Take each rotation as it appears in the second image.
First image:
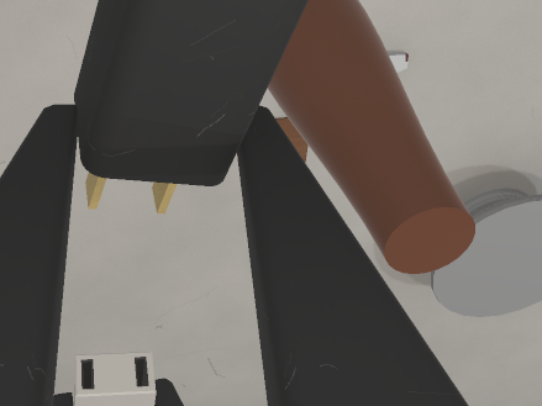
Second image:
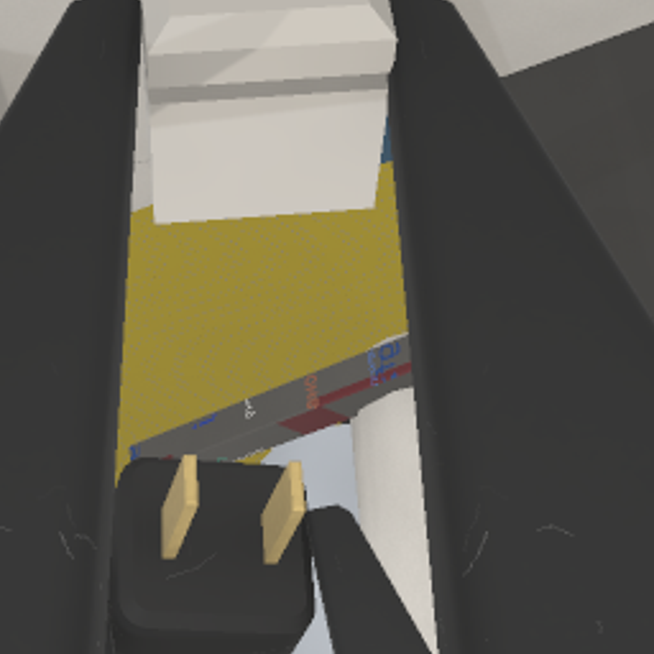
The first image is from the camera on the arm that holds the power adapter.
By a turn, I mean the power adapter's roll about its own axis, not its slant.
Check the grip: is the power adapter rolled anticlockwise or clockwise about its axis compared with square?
Clockwise
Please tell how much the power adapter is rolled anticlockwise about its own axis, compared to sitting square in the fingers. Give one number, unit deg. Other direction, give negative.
-8
